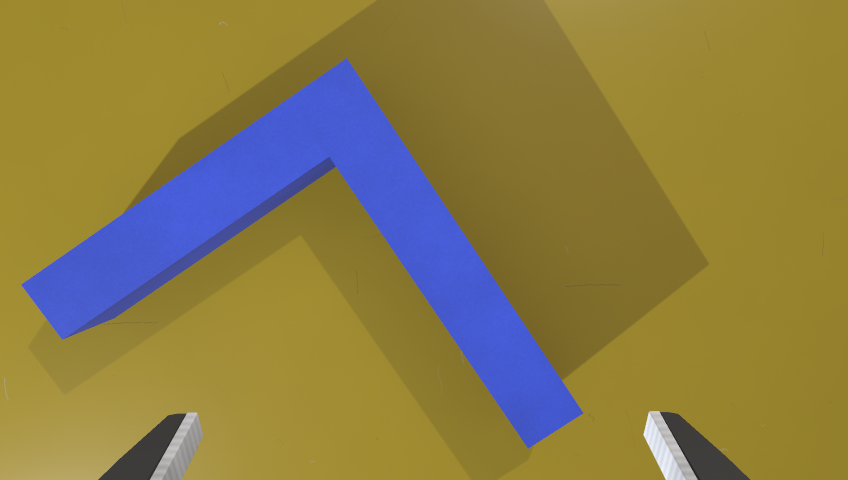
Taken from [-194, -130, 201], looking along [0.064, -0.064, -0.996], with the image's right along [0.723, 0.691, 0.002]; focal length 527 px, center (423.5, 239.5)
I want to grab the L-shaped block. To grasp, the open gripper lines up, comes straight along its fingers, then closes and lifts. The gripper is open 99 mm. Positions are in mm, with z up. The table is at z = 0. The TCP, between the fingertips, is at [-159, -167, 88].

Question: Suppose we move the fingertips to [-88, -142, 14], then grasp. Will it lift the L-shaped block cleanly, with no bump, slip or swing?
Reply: No
